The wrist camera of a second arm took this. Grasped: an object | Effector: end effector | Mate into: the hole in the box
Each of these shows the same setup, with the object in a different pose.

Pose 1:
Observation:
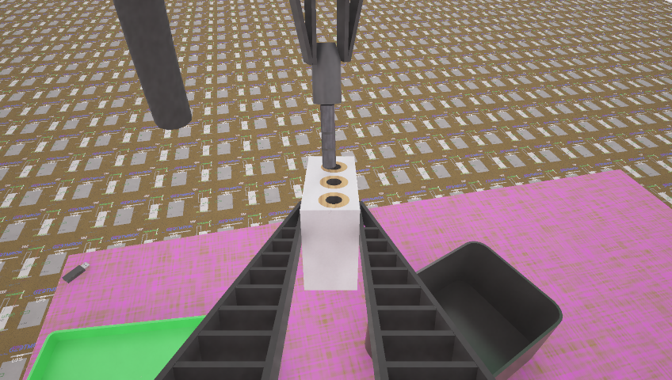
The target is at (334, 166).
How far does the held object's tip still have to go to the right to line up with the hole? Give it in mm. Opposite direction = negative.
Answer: 2

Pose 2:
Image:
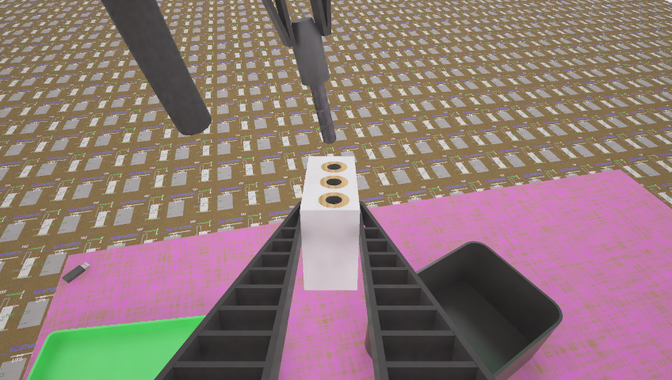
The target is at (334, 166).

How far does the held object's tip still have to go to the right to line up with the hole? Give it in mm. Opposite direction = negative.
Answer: 2
